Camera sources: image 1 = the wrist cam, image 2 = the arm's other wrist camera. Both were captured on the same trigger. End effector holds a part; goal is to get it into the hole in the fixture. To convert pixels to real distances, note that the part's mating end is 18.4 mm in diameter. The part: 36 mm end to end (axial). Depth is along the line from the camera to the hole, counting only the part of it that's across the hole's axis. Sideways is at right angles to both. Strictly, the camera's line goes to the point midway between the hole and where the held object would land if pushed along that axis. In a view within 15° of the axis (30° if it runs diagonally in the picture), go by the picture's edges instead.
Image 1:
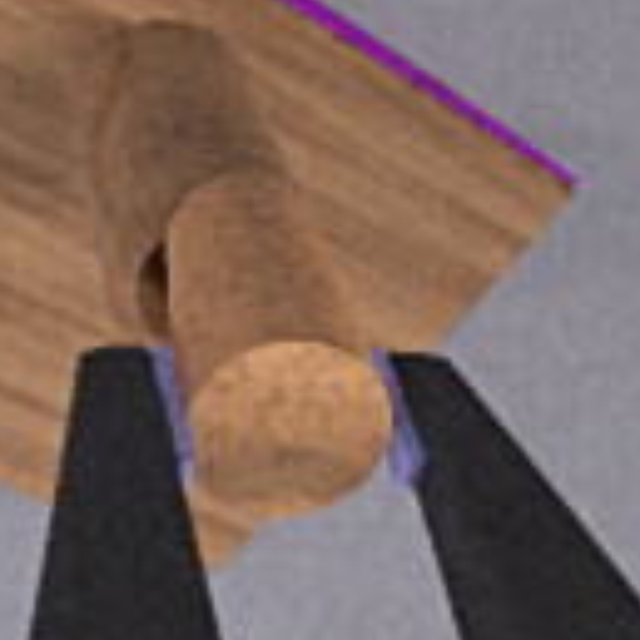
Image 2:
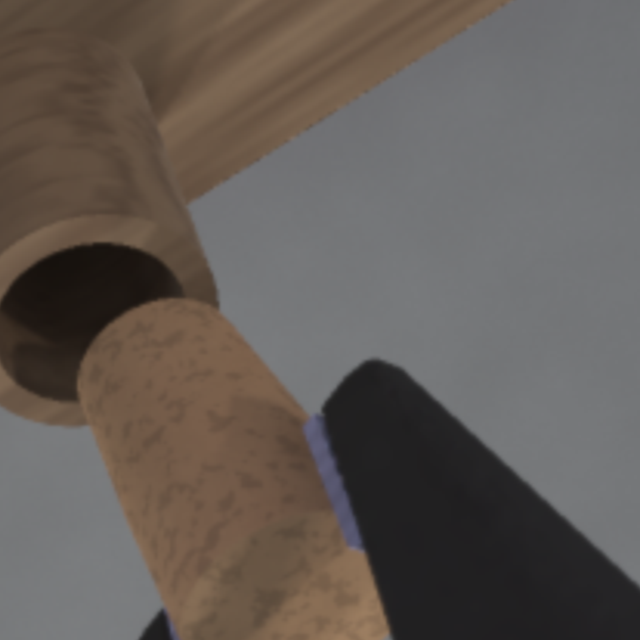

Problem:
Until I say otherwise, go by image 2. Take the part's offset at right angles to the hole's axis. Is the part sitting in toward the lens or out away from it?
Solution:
out
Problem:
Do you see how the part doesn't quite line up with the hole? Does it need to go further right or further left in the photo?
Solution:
It needs to go further left.
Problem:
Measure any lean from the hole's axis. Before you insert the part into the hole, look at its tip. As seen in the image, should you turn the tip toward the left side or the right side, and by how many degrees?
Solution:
The right side, 8 degrees
